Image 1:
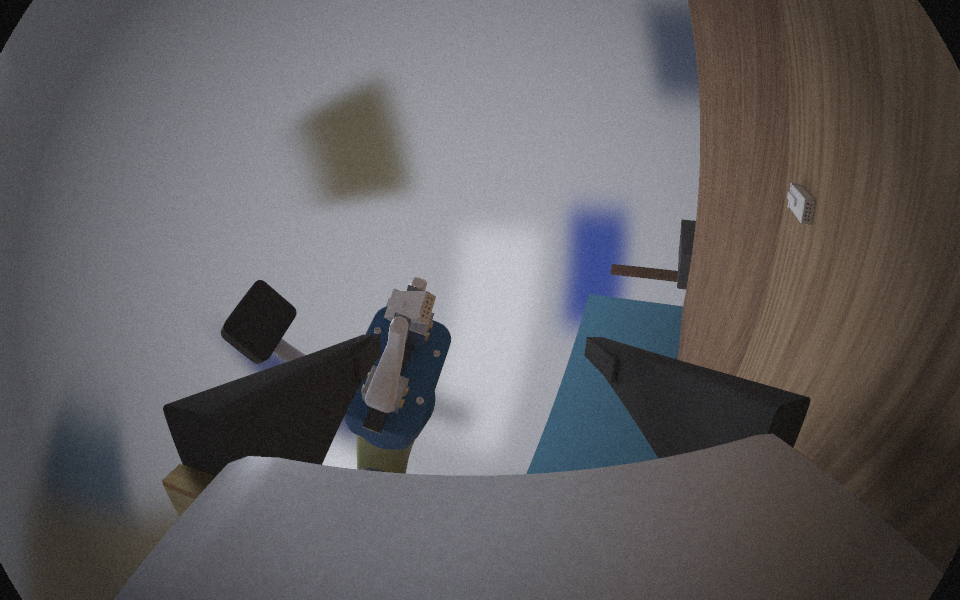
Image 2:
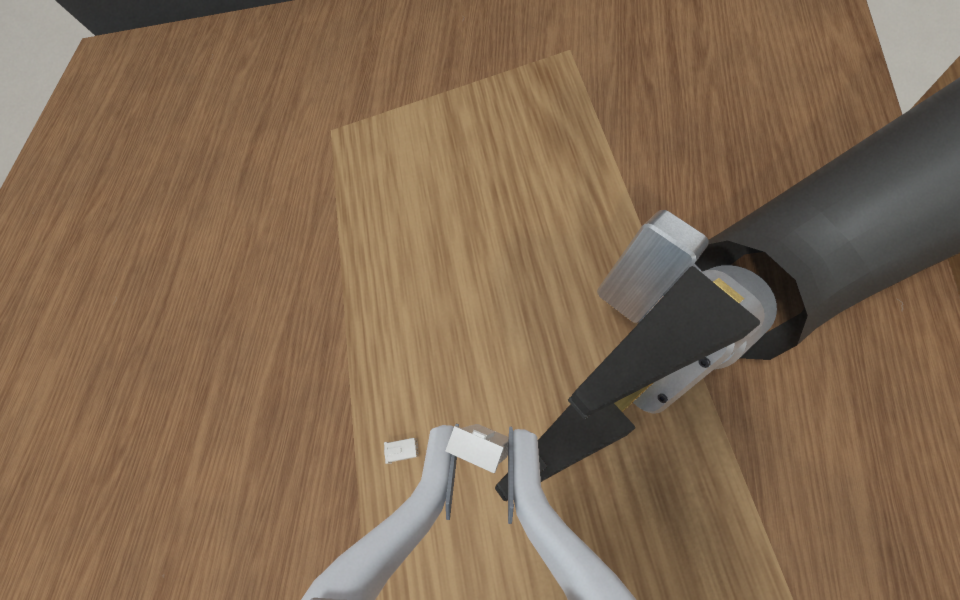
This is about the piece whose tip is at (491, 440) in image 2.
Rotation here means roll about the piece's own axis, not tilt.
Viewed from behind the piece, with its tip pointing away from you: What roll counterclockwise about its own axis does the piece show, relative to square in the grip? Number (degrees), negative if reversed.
-17.9
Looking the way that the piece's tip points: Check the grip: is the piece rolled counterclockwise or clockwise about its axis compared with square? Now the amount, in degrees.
17.9 degrees clockwise
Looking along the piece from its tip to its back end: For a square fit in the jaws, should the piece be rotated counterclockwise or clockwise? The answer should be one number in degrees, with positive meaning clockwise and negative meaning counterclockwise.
17.9
